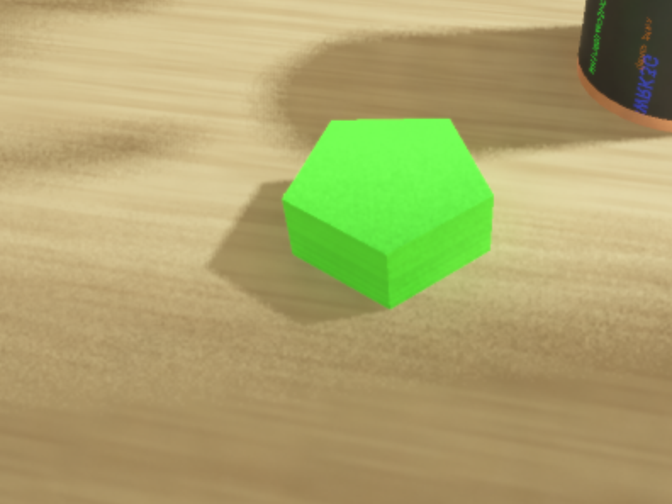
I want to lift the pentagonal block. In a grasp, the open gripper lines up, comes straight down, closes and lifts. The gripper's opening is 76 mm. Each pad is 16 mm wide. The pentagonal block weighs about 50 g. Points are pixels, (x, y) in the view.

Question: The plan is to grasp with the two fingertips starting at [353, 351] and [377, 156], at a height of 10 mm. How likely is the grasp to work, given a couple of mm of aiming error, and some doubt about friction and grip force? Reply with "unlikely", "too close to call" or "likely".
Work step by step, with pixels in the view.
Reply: Way in: a finger hits the pentagonal block at [402, 119].
Answer: unlikely
